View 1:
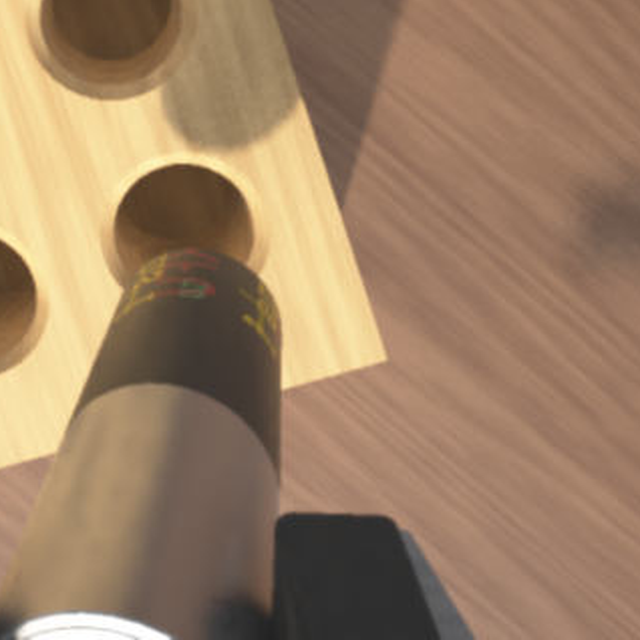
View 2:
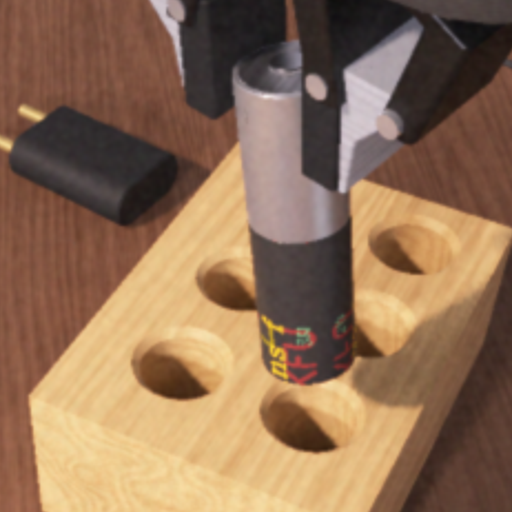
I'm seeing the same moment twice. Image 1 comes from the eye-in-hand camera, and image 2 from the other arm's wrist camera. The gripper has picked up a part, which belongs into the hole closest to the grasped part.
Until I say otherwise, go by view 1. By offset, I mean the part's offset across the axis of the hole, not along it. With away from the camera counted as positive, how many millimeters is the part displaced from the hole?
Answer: 5 mm

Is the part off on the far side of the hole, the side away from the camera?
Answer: Yes

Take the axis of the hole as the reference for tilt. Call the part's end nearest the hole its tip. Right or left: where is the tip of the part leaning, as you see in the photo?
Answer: right
